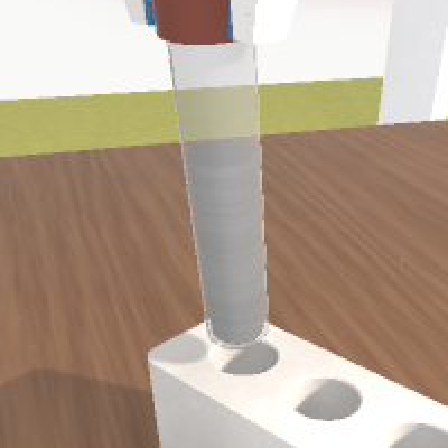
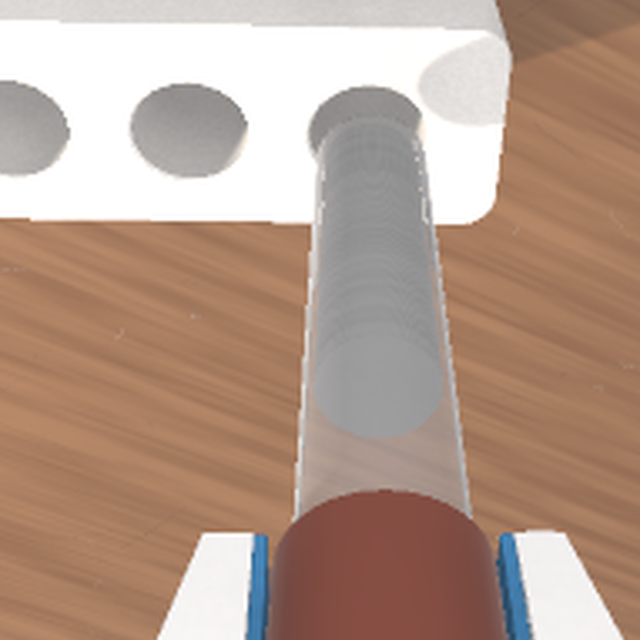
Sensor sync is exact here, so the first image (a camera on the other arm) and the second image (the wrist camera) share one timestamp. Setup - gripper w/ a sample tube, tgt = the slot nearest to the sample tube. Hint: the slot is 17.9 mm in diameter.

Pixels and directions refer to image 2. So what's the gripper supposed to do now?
Tilt the sample tube's back end 6.6° further from the camera, pivoting on its tip. Move the sample tube 2.1 mm further from the camera. Then guide it straight in.
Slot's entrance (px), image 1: [243, 355]
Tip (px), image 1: [238, 332]
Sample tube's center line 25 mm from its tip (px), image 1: [229, 240]
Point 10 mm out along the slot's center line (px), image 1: [243, 321]
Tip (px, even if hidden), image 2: [371, 158]
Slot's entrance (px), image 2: [368, 136]
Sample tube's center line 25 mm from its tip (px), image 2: [374, 270]
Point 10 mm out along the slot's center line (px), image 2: [371, 179]
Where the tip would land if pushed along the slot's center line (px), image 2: [369, 125]
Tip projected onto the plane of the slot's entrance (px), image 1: [238, 358]
